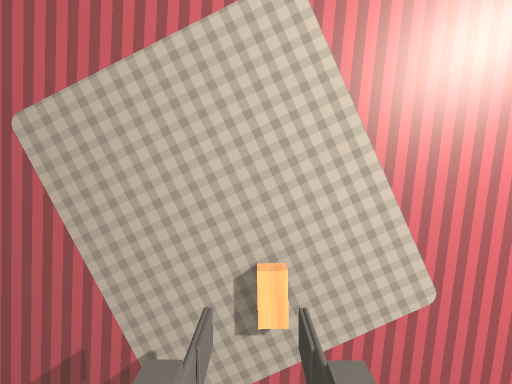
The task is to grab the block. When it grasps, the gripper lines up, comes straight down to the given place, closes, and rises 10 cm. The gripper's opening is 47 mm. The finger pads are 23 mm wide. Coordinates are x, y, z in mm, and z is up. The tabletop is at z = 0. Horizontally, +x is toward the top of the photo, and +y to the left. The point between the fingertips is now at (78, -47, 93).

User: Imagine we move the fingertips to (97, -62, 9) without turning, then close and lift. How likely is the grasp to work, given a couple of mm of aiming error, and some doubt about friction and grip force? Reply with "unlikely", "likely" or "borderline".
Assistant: unlikely
